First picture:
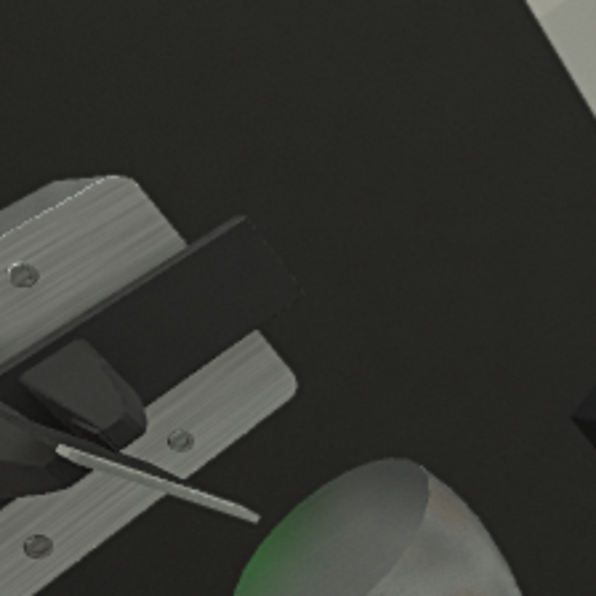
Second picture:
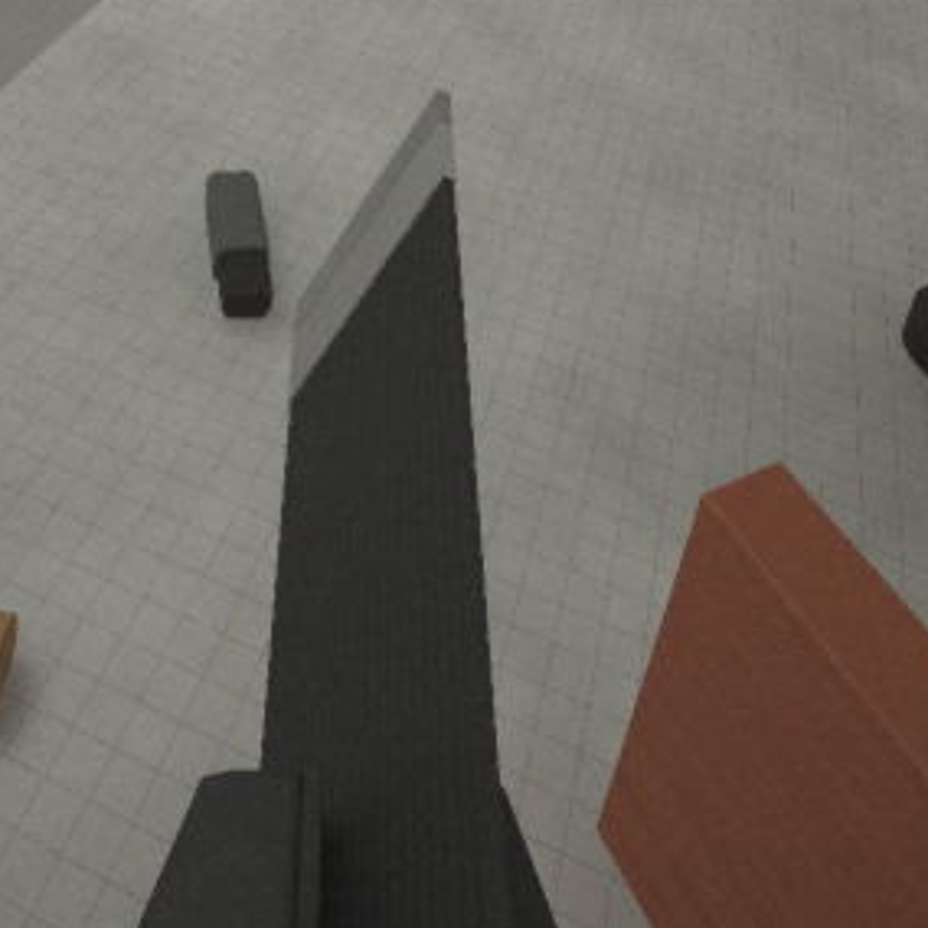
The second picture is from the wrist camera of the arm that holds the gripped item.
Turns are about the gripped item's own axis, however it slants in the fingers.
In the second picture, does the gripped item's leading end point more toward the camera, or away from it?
away

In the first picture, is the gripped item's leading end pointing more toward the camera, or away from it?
toward

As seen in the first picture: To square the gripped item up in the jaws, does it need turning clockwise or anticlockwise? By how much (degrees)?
clockwise, 26 deg
